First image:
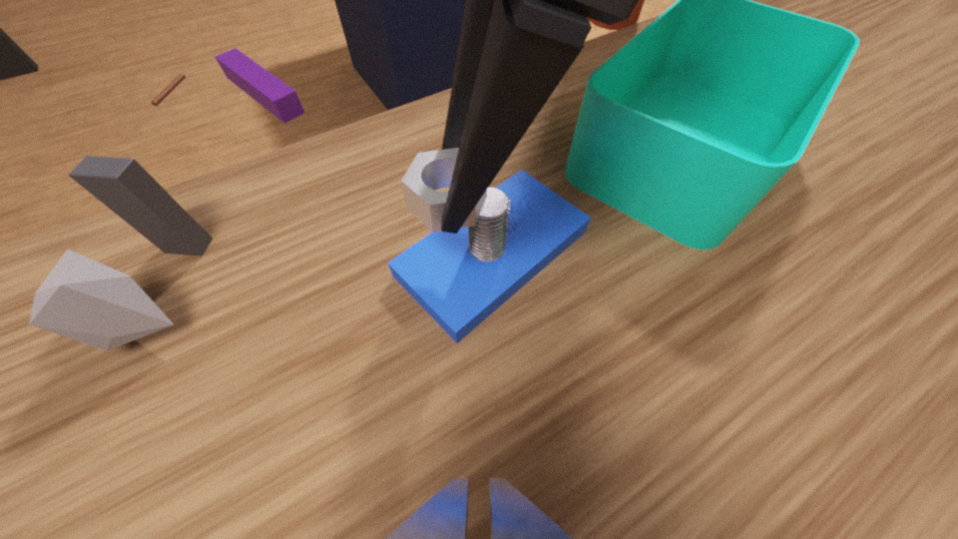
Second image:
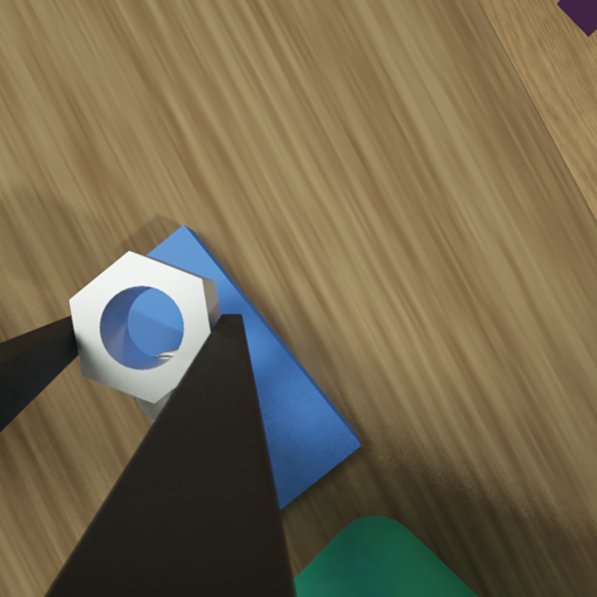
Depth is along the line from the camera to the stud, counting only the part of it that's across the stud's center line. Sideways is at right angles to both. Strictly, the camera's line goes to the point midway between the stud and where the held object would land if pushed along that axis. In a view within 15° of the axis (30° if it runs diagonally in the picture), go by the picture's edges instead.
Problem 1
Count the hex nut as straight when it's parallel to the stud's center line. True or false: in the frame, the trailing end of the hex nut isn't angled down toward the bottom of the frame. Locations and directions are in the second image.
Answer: False
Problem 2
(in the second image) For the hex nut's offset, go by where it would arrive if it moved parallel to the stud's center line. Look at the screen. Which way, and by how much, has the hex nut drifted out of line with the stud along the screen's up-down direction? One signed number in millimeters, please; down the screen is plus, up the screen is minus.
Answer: -21.3 mm
